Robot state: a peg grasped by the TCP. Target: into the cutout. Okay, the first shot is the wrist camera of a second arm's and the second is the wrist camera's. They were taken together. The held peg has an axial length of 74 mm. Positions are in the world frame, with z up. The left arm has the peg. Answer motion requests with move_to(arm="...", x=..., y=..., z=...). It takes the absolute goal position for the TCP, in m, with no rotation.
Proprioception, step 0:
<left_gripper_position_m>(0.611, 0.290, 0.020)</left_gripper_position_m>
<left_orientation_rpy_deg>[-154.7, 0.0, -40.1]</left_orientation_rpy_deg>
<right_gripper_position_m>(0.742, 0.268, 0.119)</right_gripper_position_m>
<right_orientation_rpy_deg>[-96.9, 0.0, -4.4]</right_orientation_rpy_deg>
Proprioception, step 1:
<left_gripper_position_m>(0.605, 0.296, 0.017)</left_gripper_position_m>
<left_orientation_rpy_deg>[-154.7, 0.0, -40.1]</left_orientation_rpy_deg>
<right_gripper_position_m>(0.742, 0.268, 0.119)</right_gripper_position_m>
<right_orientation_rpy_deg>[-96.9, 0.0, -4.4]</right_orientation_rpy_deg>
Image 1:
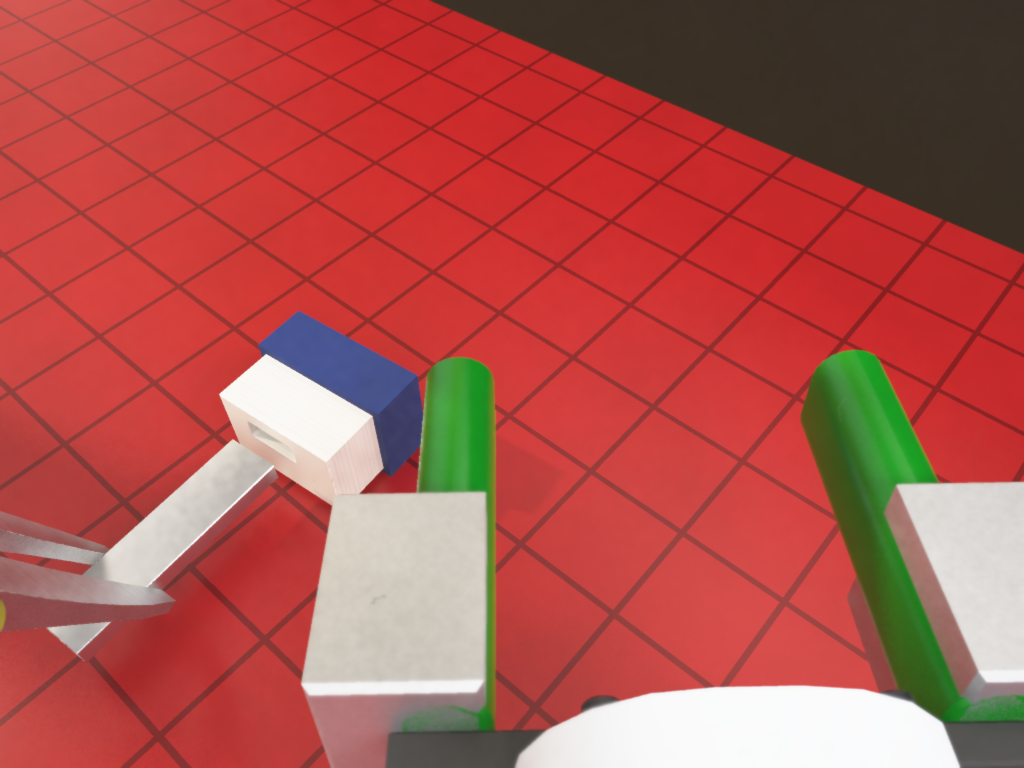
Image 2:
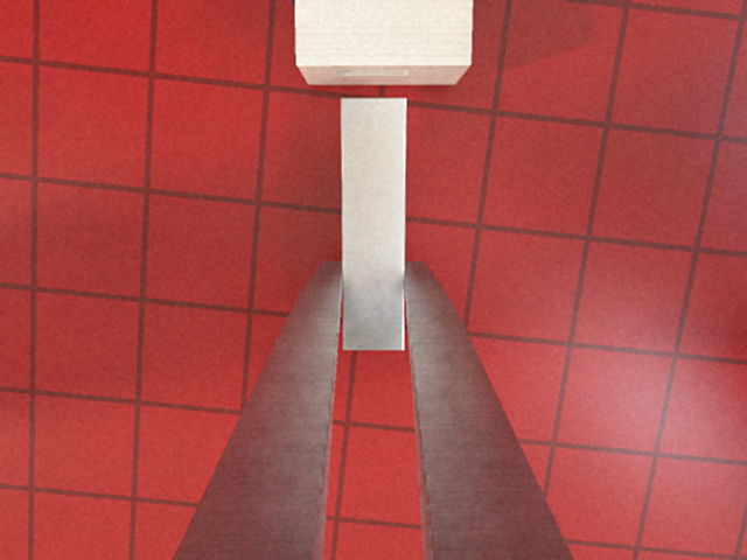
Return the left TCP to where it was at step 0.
move_to(arm="left", x=0.611, y=0.290, z=0.020)
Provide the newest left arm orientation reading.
[-154.7, 0.0, -40.1]
